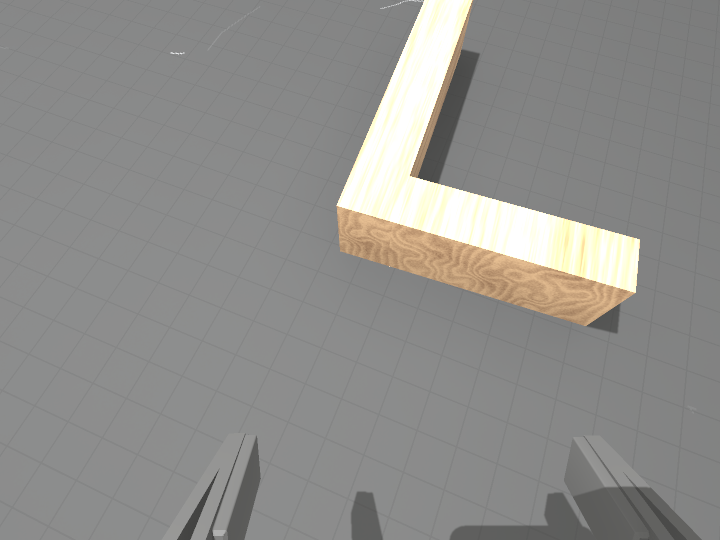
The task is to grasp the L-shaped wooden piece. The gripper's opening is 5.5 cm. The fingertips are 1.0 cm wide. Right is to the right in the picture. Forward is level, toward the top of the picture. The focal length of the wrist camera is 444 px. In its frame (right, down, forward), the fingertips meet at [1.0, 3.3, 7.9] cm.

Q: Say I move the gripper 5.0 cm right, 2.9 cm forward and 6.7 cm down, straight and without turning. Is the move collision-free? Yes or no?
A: Yes
